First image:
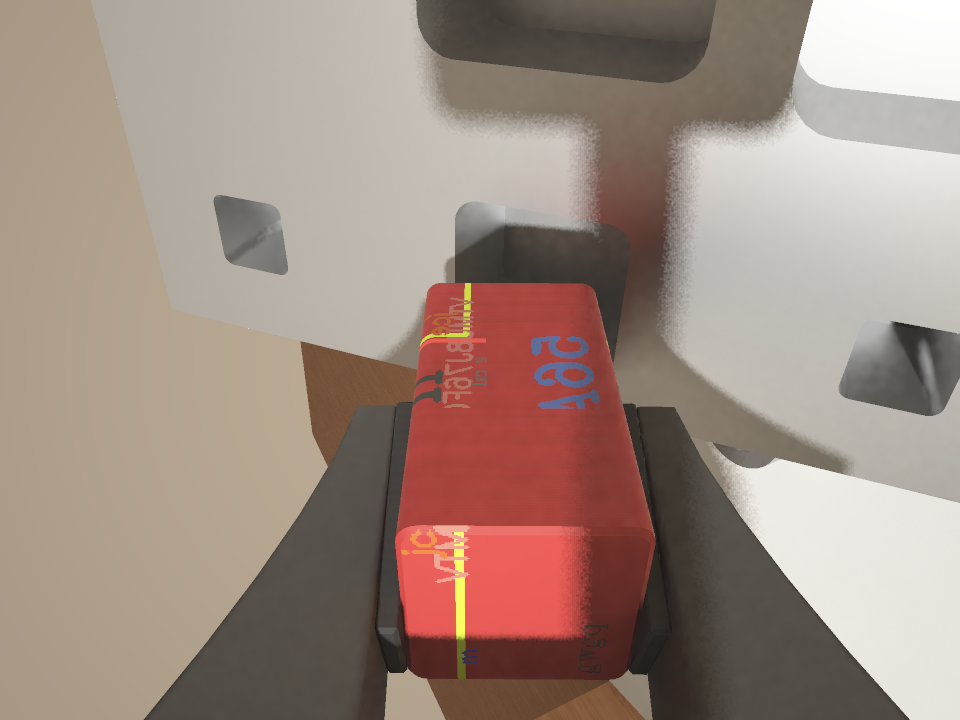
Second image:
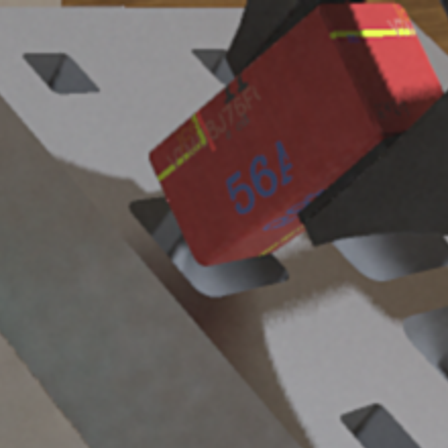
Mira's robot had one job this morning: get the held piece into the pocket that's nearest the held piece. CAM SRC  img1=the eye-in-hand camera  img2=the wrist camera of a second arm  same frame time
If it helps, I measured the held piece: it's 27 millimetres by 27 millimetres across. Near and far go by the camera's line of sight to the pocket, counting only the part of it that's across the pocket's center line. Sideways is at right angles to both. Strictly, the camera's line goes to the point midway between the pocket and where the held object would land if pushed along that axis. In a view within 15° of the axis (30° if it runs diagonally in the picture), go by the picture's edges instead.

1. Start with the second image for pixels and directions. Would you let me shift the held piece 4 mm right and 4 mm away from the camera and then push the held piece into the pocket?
Not yet. Tilt the held piece's rear end 18 deg left and 11 deg away from the camera, pivoting on its tip. Then make that move, and push it straight in.
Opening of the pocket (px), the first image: [535, 293]
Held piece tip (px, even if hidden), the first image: [509, 351]
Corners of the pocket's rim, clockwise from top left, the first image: [454, 197], [633, 228], [610, 382], [455, 346]
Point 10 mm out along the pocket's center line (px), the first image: [517, 321]
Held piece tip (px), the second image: [212, 203]
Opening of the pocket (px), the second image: [210, 241]
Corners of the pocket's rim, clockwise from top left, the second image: [121, 202], [214, 189], [296, 279], [205, 299]
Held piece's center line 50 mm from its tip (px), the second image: [385, 71]
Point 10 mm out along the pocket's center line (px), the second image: [231, 206]
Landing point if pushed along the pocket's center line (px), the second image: [190, 241]
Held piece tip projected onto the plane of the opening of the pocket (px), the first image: [528, 319]
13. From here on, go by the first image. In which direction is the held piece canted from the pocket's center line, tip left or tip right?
Left
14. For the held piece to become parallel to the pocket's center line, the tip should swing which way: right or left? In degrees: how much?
Right, 19 deg
